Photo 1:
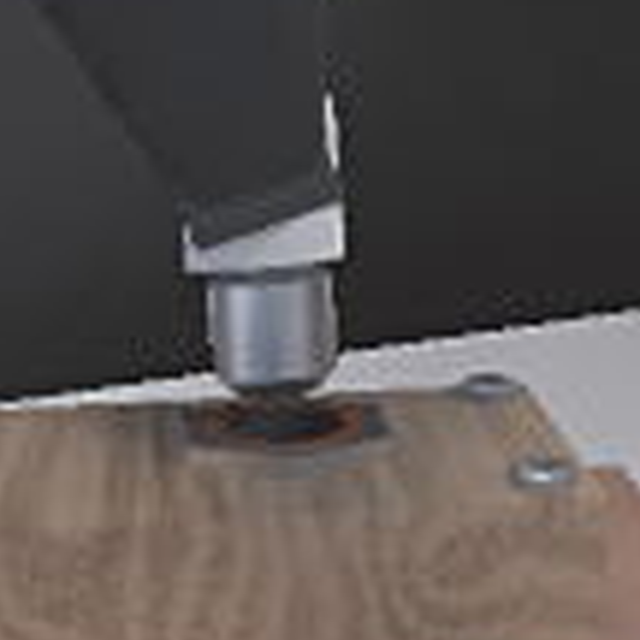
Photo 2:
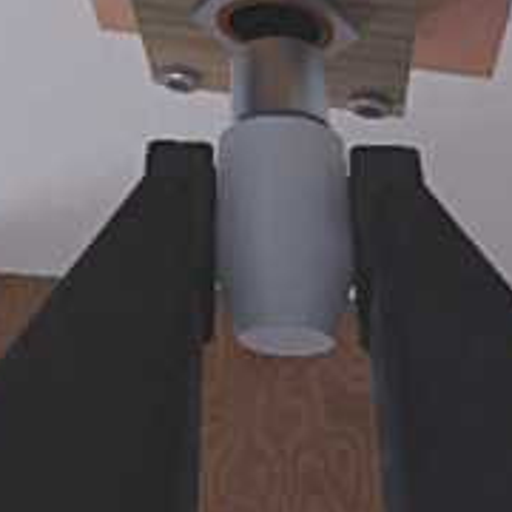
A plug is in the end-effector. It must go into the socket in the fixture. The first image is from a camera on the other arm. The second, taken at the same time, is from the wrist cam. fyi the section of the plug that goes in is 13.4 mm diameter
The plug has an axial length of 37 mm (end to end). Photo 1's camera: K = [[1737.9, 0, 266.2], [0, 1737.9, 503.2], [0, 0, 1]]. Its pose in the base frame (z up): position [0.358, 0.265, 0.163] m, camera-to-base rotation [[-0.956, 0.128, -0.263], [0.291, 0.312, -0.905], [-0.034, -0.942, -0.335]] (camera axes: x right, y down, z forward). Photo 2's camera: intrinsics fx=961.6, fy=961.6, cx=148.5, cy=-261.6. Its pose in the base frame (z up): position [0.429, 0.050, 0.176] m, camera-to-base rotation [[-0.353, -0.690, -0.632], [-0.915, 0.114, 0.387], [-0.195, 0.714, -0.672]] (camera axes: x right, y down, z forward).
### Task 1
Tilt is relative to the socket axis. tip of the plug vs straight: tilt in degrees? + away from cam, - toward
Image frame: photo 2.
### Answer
+4°

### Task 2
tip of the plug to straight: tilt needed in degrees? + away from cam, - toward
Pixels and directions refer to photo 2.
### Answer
-4°

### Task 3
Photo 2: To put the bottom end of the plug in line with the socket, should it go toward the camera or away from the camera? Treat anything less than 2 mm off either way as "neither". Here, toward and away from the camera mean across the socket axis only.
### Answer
neither

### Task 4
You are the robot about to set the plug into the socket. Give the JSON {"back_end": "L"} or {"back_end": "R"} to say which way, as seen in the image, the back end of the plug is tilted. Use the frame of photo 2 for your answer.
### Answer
{"back_end": "R"}
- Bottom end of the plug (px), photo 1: (278, 390)
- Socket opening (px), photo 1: (284, 424)
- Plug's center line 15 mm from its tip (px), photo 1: (265, 251)
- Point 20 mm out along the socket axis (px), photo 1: (278, 241)
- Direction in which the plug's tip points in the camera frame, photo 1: [0.10, 0.97, 0.21]
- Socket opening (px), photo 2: (274, 27)
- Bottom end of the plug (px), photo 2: (278, 49)
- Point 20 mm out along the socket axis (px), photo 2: (258, 166)
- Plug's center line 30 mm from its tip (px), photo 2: (284, 278)
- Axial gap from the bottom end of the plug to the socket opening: 3.6 mm
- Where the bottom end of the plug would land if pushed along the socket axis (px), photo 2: (280, 26)
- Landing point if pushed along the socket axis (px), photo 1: (279, 422)
